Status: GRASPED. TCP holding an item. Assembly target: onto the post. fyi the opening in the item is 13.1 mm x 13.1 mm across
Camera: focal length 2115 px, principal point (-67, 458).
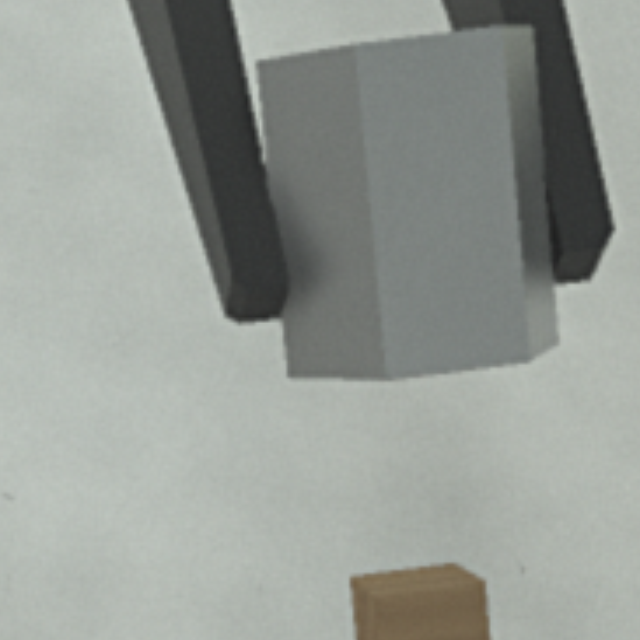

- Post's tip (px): (416, 579)
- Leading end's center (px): (424, 362)
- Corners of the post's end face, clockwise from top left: (347, 576), (454, 562), (487, 582), (375, 596)
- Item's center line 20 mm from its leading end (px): (407, 183)
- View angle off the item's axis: 84°
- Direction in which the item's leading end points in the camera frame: [0.12, 0.98, 0.13]

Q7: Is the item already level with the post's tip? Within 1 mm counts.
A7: No
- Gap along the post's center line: 24.7 mm
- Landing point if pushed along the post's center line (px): (444, 578)
